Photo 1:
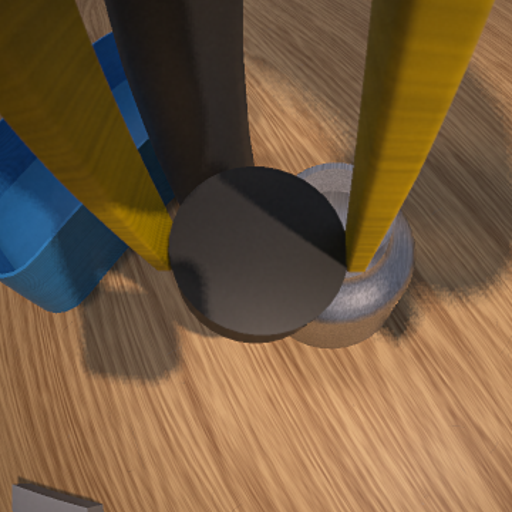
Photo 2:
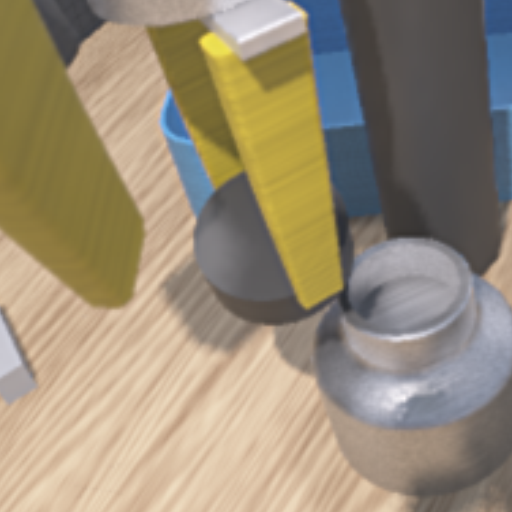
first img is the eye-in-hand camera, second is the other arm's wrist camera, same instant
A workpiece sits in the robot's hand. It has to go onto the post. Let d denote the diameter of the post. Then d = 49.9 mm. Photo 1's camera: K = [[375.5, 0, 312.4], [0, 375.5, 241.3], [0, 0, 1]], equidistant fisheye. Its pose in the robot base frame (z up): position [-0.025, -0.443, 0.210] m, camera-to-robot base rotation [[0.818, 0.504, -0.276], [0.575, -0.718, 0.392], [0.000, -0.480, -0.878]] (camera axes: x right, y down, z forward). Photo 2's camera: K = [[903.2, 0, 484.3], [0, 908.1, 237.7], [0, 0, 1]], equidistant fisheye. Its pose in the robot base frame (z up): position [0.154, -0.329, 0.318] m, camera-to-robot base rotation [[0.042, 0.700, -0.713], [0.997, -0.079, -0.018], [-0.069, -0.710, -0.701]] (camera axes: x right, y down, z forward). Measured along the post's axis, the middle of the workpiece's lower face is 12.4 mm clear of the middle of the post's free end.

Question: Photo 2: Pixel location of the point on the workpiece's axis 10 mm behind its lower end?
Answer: (274, 242)
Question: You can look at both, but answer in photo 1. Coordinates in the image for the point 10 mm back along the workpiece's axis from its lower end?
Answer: (257, 253)
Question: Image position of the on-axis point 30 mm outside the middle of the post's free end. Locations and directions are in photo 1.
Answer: (342, 158)
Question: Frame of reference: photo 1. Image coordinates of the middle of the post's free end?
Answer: (337, 206)
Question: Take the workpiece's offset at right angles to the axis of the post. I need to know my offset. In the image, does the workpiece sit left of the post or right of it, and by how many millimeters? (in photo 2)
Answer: Left of it, 40.9 mm
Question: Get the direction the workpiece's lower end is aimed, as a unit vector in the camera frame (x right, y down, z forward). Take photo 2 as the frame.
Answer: [-0.01, 0.52, 0.86]
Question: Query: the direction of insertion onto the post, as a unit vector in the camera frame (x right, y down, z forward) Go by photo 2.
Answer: [0.07, 0.71, 0.70]
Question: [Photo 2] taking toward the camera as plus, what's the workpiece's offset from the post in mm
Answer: -17.4 mm
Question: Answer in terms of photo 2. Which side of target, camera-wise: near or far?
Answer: Far.
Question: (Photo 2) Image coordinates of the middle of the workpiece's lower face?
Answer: (279, 257)
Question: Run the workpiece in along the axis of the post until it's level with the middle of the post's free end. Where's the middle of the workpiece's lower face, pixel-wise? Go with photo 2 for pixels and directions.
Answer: (287, 280)
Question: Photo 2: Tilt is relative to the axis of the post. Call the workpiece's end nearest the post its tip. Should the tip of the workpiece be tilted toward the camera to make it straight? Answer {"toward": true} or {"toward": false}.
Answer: {"toward": true}
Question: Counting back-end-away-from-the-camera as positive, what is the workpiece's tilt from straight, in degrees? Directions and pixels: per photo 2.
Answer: -15 degrees
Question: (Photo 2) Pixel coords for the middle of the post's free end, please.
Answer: (403, 284)
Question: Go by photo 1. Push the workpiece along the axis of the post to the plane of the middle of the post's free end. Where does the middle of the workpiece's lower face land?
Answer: (259, 278)
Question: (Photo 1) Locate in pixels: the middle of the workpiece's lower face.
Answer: (254, 264)
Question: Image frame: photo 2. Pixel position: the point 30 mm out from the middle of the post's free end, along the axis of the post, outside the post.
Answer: (391, 224)
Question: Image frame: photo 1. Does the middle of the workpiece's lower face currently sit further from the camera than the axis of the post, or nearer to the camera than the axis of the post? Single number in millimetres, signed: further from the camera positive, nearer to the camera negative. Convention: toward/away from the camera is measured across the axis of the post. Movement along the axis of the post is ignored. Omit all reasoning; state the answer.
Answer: -30.1
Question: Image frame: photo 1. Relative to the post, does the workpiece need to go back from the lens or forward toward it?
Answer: Back from the lens, 30.1 mm.
